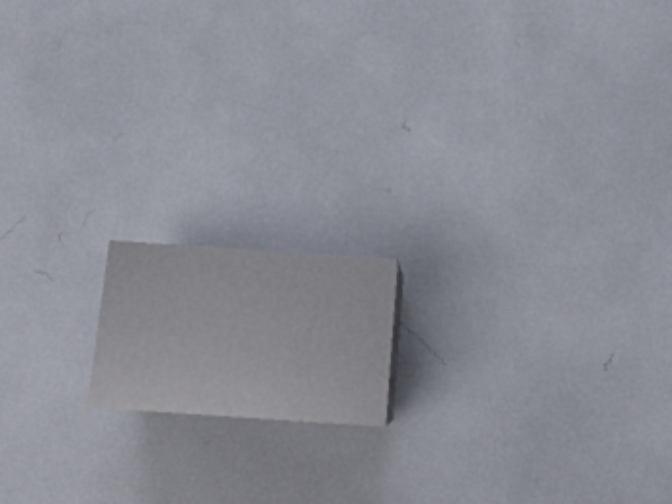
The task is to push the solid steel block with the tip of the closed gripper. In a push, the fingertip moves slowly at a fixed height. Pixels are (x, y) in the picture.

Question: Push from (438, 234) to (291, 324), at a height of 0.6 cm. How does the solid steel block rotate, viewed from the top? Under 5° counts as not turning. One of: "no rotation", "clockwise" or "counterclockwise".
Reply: clockwise
